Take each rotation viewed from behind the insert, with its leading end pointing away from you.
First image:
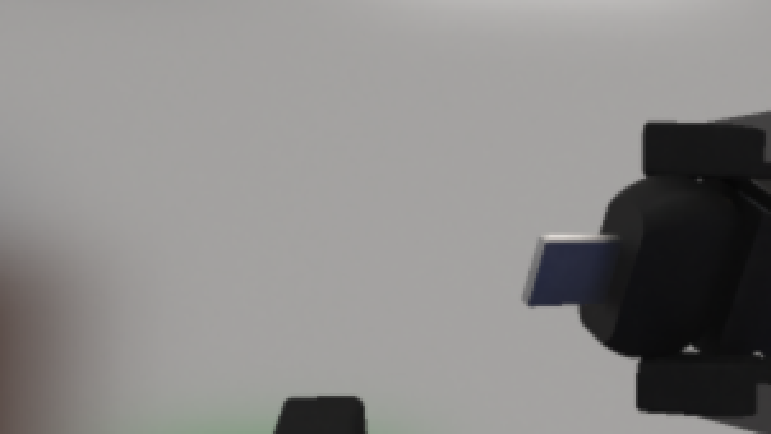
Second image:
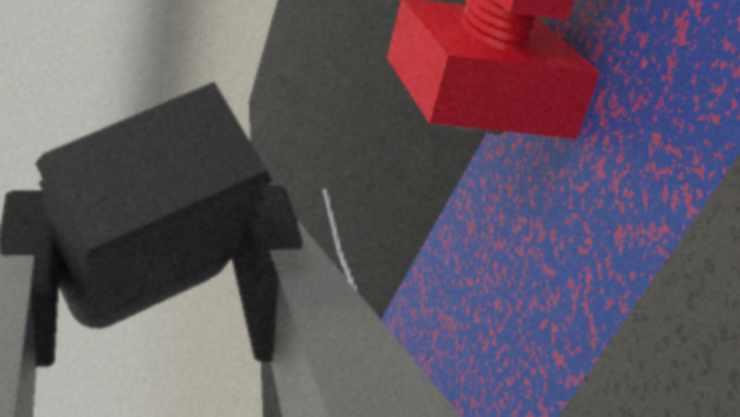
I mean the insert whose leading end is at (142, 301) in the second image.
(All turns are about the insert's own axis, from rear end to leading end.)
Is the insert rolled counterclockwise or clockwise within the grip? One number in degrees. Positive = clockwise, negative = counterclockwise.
-24

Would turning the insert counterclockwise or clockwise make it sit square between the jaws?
clockwise
